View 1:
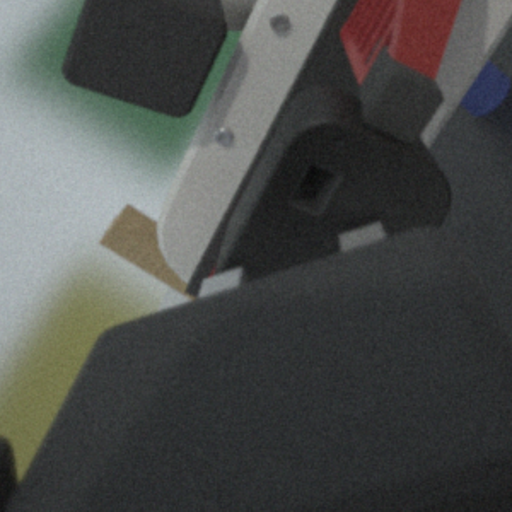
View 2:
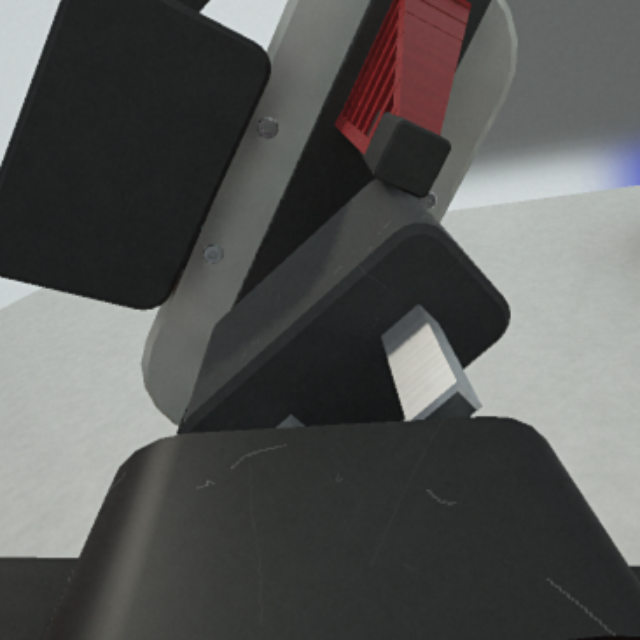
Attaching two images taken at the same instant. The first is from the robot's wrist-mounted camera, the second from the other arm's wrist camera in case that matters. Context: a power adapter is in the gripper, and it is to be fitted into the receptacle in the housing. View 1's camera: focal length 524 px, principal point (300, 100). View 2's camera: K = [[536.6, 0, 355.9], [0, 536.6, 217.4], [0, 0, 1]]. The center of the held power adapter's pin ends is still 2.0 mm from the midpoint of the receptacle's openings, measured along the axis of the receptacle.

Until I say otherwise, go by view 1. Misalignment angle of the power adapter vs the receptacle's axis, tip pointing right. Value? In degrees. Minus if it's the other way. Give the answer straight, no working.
0

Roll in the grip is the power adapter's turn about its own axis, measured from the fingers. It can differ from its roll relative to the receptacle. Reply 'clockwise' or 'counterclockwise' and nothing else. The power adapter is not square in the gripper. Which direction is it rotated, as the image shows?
counterclockwise

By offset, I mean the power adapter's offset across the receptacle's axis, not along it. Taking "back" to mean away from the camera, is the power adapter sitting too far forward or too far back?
too far back

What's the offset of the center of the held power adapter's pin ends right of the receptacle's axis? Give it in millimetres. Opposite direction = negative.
2.0

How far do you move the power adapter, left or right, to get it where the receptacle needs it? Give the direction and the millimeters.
2.0 mm left

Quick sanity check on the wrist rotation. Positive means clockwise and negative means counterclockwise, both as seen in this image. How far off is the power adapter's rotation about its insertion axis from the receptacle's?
43°

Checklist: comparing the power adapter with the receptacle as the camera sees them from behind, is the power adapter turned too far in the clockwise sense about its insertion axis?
Yes
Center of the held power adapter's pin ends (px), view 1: (295, 260)
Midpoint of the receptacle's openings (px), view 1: (282, 247)
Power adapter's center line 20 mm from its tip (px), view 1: (292, 358)
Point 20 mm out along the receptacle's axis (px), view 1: (276, 339)
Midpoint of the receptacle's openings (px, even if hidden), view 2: (363, 485)
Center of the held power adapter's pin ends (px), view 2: (361, 488)
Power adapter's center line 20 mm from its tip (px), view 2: (344, 373)
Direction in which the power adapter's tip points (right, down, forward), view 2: [0.10, 0.28, -0.95]
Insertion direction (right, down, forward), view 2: [0.10, 0.28, -0.95]
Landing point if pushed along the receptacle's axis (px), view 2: (363, 504)
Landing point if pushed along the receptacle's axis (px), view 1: (295, 253)
